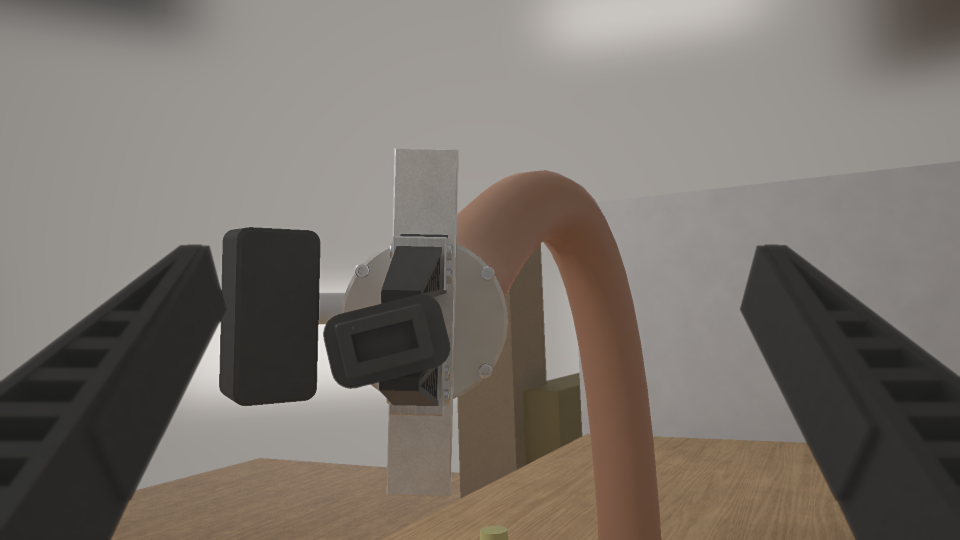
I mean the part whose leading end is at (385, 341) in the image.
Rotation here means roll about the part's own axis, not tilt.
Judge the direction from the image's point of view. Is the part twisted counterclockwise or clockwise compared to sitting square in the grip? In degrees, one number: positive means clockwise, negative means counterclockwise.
-15

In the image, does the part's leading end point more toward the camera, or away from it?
toward
